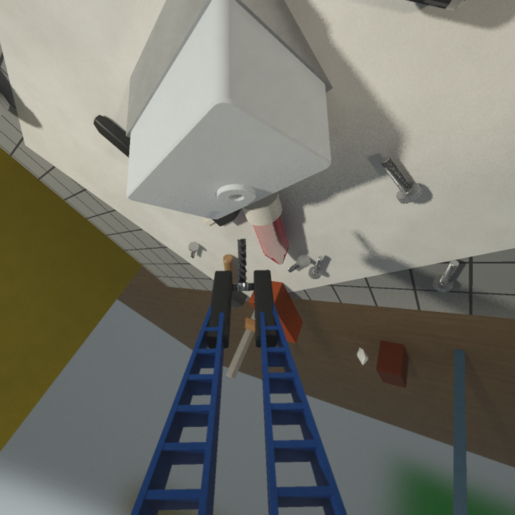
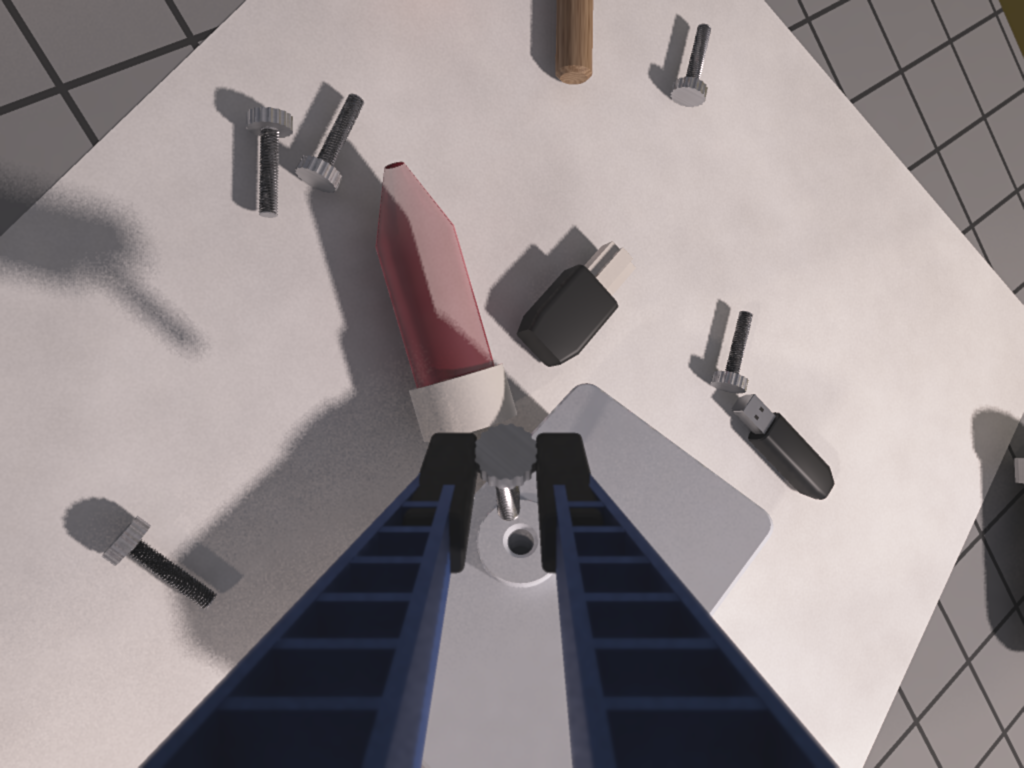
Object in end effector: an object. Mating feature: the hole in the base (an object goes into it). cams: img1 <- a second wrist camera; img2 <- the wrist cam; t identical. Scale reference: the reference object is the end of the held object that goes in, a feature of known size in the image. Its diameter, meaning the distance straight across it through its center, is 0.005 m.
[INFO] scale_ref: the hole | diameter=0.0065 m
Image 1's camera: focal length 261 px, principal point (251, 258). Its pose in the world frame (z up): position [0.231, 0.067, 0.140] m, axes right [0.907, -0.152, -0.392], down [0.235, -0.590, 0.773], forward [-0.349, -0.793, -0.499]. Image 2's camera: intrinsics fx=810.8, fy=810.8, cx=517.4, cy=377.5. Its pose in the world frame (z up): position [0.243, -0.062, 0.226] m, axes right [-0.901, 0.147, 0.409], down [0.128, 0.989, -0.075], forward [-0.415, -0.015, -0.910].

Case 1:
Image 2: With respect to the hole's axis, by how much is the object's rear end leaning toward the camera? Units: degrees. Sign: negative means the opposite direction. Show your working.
If it were straight, the object would be seen about 18° from end-on
It's seen about 24° from end-on
Its rear end leans 24 - 18 = 6° away from the camera, so its tip points toward the camera
=> -6

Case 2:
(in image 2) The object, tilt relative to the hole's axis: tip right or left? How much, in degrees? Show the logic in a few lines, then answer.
Tip at (508, 511)
20 mm back along its center line: (506, 468)
If it were straight, that would be at (507, 478)
The difference has a component of 0.9 px left
At about 5.17 px/mm, that's 0.9 / 5.17 = 0.2 mm
Its rear end leans asin(0.2 / 20) = 1° that way, so its tip points right
=> right, 1°
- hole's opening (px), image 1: (236, 197)
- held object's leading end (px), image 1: (241, 239)
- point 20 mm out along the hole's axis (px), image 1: (236, 232)
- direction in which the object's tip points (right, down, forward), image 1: [-0.03, -1.00, 0.08]
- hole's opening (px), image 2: (520, 540)
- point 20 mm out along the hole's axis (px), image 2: (520, 514)
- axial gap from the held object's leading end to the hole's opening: 23.6 mm
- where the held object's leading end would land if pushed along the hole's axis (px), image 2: (509, 541)
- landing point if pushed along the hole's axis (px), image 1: (241, 197)

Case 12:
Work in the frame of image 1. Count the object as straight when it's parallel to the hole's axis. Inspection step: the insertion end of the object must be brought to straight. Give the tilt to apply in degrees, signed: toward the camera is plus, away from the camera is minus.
-6°
